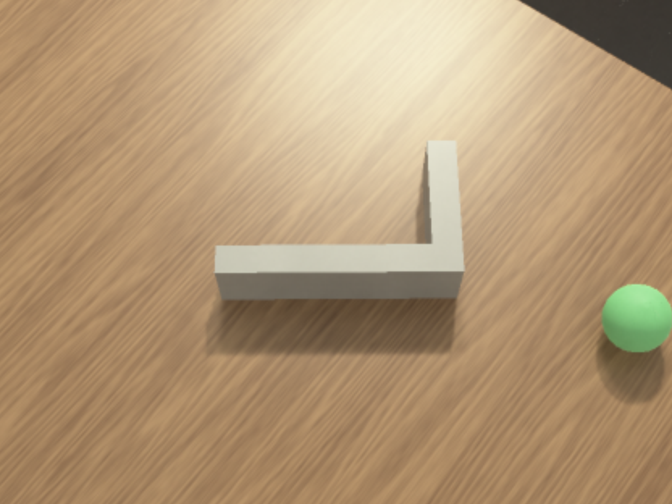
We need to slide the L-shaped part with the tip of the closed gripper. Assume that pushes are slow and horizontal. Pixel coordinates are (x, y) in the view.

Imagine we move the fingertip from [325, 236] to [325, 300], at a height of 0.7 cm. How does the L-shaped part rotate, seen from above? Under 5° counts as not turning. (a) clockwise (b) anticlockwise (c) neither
b
